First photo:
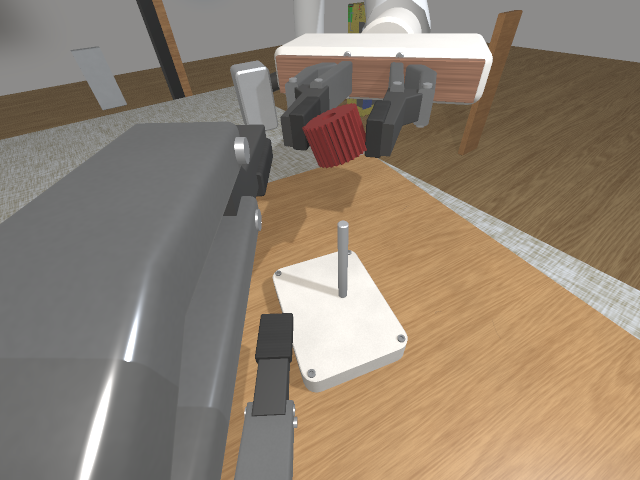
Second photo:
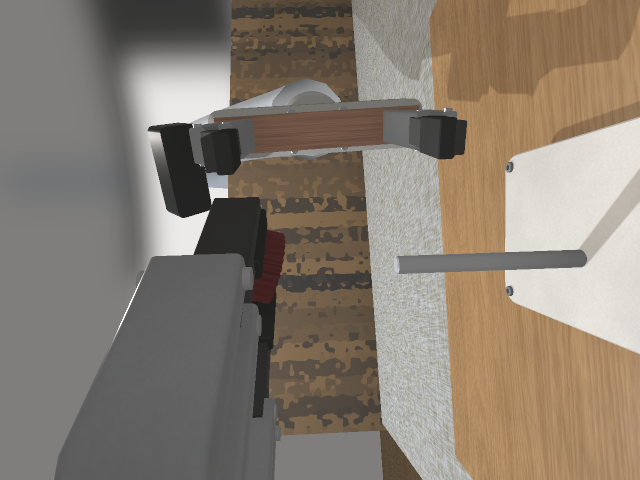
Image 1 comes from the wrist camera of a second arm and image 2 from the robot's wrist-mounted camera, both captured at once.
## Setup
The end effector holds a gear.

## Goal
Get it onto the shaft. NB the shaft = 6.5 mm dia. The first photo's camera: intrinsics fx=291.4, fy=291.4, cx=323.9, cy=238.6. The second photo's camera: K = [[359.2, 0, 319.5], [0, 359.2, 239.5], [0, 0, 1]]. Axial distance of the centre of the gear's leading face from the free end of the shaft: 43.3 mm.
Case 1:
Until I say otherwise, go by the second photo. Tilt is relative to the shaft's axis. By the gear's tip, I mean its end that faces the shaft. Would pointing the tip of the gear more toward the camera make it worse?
No
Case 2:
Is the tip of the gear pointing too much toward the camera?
No
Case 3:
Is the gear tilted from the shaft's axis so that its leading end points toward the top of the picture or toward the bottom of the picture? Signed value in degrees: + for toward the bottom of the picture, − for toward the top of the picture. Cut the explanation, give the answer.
13.8
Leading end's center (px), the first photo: (343,154)
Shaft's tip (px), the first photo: (343,223)
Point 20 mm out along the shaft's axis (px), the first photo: (343,194)
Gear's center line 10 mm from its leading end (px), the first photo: (335,134)
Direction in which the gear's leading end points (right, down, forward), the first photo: [0.38, 0.76, 0.53]
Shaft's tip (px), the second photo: (395,265)
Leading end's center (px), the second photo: (274,268)
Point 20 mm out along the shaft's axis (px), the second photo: (340,267)
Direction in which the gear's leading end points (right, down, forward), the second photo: [0.93, 0.23, 0.29]
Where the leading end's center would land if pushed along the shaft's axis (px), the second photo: (395,263)
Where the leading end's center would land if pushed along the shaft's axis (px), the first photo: (342,224)
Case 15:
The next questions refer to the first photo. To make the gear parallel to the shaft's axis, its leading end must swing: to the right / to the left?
Left
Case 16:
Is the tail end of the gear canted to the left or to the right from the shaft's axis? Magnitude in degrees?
20.3° left
